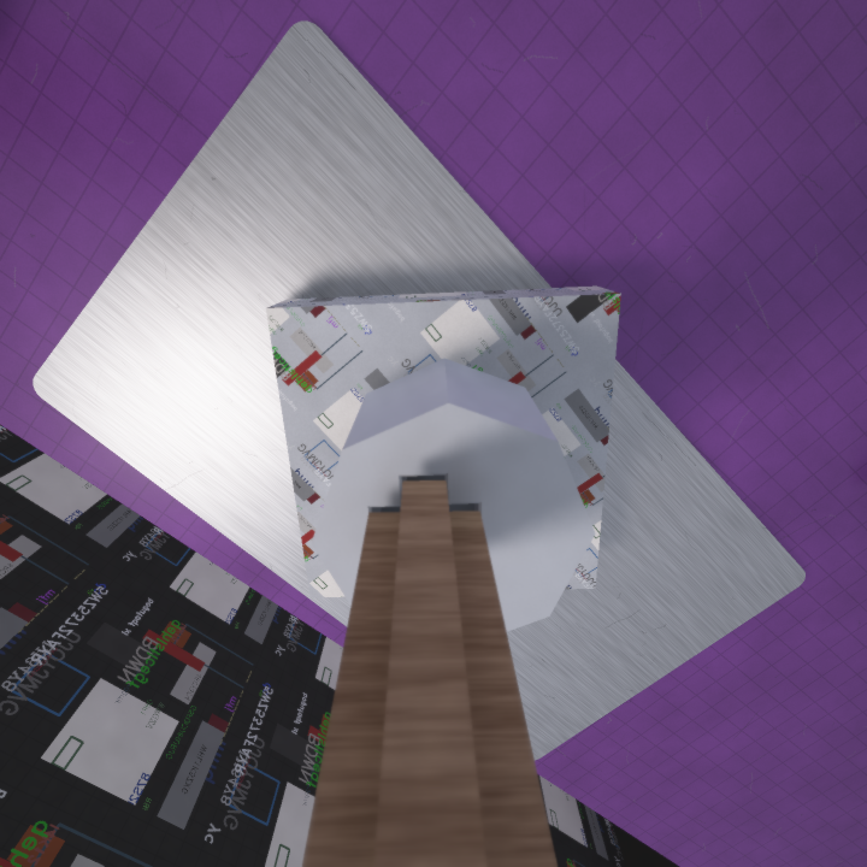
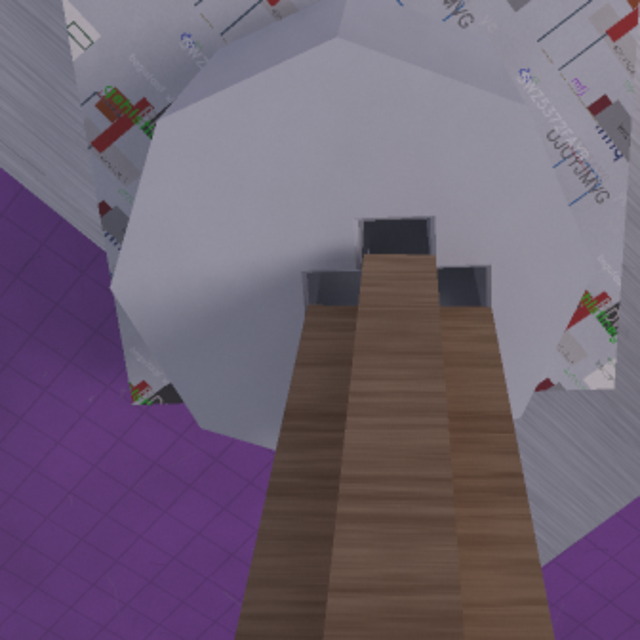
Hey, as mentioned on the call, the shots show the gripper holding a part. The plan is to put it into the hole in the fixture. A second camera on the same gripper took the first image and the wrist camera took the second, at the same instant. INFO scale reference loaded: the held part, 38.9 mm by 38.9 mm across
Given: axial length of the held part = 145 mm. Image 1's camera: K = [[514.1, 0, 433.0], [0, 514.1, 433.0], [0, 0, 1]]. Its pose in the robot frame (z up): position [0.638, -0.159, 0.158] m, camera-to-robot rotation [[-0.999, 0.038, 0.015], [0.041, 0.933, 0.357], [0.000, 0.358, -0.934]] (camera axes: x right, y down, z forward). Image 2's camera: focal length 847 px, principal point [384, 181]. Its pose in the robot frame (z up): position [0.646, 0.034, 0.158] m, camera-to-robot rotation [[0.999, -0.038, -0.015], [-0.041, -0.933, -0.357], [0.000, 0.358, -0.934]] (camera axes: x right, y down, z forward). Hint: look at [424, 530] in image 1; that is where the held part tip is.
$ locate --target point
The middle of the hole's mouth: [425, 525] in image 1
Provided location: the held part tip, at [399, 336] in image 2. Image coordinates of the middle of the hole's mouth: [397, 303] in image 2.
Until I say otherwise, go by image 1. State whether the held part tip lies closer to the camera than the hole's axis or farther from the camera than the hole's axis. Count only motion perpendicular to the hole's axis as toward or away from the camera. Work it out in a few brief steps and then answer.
Image 1: tip at [424, 530], hole at [425, 525]
Image 2: tip at [399, 336], hole at [397, 303]
Let g be the gap along the axis, d the offset away from image 1's camera, and s the offset to the right in image 1
s ≈ -0.3 mm
In image 1 it looks 1.8 mm out along the axis: 0.52 g + 0.86 d = 1.8
In image 2 it looks 7.1 mm out along the axis: 0.49 g - 0.87 d - 0.05 s = 7.1
Solving: g = 8.8 mm, d = -3.2 mm
Answer: Closer

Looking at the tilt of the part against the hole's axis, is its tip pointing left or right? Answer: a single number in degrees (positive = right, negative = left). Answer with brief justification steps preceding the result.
Tip at [424, 530]
50 mm back along its center line: [426, 631]
If it were straight, that would be at [421, 631]
The difference has a component of 4.4 px right
At about 3.8 px/mm, that's 4.4 / 3.8 = 1.2 mm
Its rear end leans asin(1.2 / 50) = 1° that way, so its tip points left
Answer: -1

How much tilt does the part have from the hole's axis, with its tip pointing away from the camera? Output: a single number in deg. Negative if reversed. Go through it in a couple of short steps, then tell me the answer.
If it were straight, the part would be seen about 32° from end-on
It's seen about 32° from end-on
Its rear end leans 32 - 32 = 0°
Answer: 0

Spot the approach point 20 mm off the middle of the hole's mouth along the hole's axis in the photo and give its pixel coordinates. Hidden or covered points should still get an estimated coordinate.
[424, 556]

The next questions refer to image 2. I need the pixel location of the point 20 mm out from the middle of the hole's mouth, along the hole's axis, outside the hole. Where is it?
[399, 352]

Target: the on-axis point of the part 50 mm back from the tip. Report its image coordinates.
[396, 503]

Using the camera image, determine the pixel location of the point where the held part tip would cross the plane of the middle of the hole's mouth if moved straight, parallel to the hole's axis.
[398, 315]

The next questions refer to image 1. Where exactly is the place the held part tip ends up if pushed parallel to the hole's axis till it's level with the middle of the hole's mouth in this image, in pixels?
[425, 517]

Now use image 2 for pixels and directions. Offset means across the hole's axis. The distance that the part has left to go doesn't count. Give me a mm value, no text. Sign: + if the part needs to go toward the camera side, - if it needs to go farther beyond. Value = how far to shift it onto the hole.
3.2

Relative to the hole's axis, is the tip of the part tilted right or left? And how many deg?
Right, 1 degree
